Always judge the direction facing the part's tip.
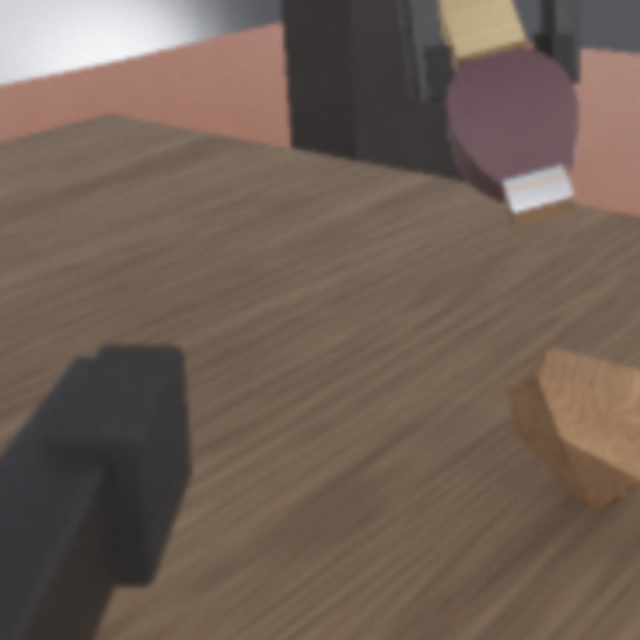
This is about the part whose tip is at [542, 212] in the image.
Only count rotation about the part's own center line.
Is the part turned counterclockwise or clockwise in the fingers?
counterclockwise
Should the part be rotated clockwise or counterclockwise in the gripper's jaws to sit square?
clockwise
